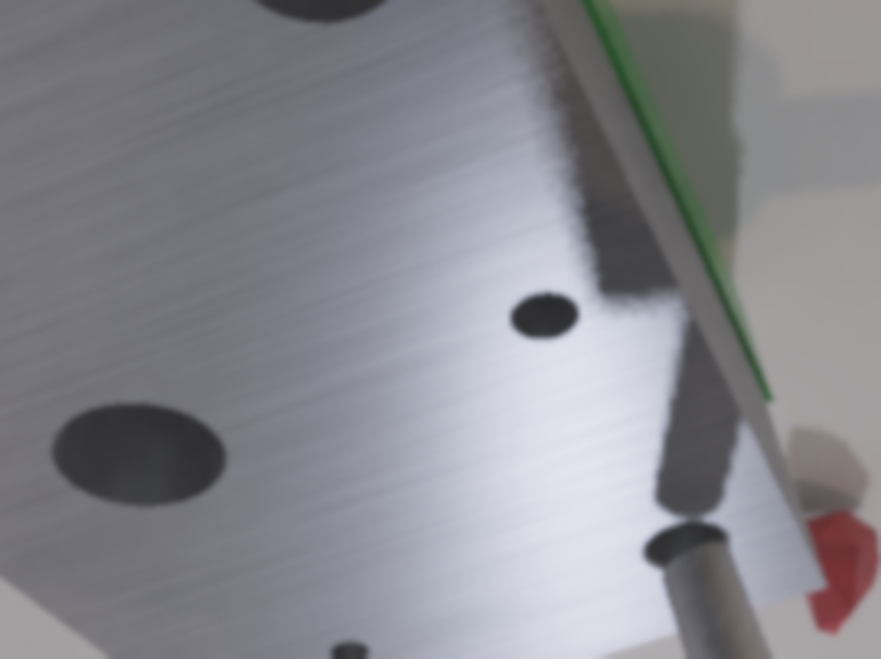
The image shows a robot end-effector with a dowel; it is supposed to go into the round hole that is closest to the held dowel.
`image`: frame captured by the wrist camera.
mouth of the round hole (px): [686, 547]
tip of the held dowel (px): [696, 564]
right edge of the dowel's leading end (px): [730, 549]
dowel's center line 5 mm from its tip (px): [718, 629]
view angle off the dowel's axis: 72°
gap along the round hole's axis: 3.4 mm
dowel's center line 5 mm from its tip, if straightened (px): [709, 630]
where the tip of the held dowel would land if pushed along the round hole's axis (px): [688, 525]
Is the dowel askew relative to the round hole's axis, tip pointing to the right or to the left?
left
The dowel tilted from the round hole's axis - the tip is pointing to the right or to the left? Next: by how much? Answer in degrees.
left, 10°
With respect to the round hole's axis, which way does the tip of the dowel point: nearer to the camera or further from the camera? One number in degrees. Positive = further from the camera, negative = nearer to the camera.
-5
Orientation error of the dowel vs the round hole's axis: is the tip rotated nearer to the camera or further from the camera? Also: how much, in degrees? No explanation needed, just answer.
nearer, 5°
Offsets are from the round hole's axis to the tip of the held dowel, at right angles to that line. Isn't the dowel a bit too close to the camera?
Yes
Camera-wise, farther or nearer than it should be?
Nearer
